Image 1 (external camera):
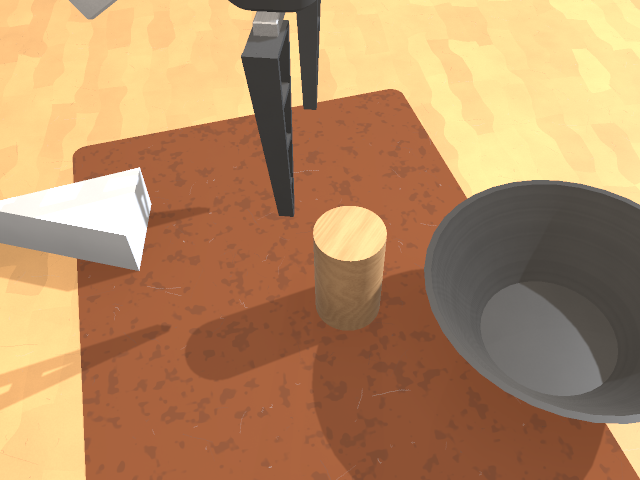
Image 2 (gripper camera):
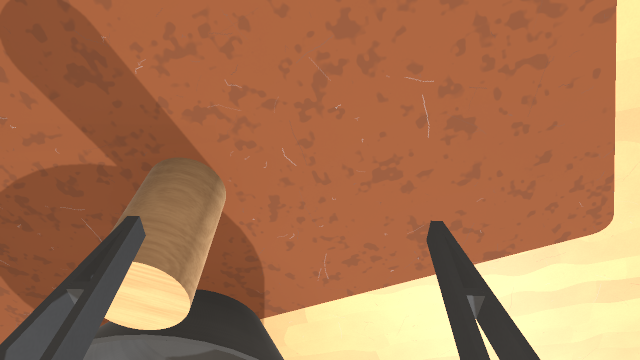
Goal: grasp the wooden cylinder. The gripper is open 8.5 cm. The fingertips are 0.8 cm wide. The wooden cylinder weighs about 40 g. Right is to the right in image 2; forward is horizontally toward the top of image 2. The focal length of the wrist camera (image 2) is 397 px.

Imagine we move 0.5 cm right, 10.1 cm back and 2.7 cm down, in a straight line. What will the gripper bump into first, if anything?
The wooden cylinder
